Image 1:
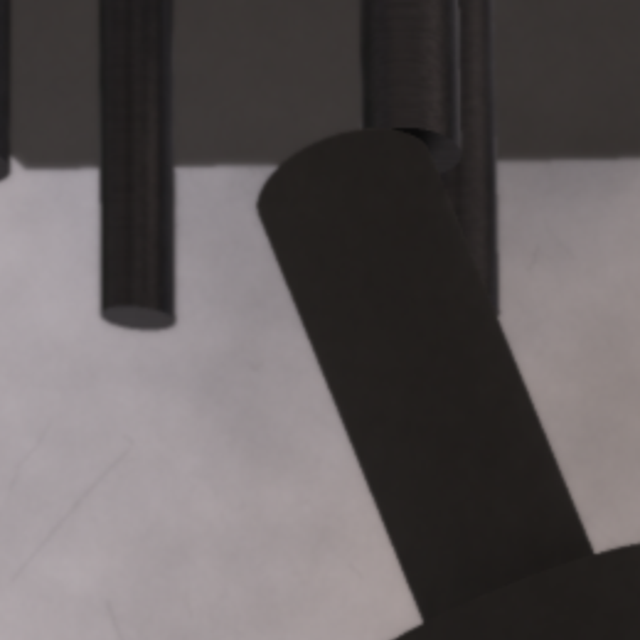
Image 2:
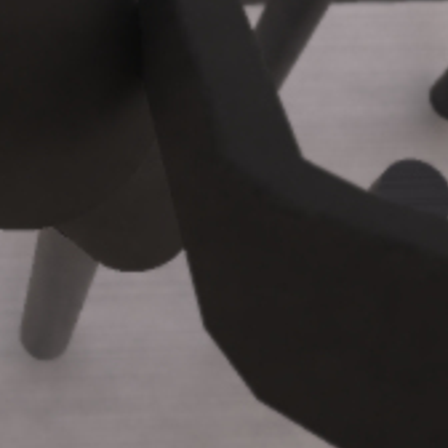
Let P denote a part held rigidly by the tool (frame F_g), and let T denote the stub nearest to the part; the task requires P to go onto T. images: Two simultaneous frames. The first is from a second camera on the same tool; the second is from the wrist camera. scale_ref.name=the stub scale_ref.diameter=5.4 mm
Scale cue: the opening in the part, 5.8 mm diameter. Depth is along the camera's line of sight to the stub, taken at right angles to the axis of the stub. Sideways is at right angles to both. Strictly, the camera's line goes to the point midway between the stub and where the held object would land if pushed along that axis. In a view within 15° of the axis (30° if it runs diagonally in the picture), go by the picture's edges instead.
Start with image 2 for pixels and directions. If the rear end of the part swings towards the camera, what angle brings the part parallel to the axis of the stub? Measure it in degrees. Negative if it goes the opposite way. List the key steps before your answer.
Leading end at (134, 203)
20 mm back along its center line: (51, 114)
If it were straight, that would be at (174, 104)
The difference has a component of 44.3 px closer to the camera
At about 15.95 px/mm, that's 44.3 / 15.95 = 2.8 mm
Its rear end leans asin(2.8 / 20) = 8° that way, so its leading end points farther from the camera
Final answer: -8
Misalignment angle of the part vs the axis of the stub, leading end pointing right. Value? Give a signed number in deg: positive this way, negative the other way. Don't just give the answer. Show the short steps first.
Leading end at (134, 203)
20 mm back along its center line: (51, 114)
If it were straight, that would be at (174, 104)
The difference has a component of 112.9 px left
At about 17.24 px/mm, that's 112.9 / 17.24 = 6.5 mm
Its rear end leans asin(6.5 / 20) = 19° that way, so its leading end points right
Final answer: 19
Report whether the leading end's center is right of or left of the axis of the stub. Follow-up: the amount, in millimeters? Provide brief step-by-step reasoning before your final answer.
Leading end at (134, 203), stub at (81, 204)
Gap along the axis ≈ 1.8 mm
Pushed straight on, it lands at (131, 210)
Its miss has a component of 49.1 px right
Scale that way ≈ 13.86 px/mm
Offset = 49.1 / 13.86 = 3.5 mm
Final answer: right, 3.5 mm
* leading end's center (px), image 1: (343, 181)
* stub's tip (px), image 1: (411, 152)
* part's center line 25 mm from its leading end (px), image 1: (517, 607)
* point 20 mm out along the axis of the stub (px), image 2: (109, 107)
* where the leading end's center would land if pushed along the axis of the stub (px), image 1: (343, 149)
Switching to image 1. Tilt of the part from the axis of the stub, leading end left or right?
left
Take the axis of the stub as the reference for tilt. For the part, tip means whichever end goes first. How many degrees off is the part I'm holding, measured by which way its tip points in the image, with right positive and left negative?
-21°
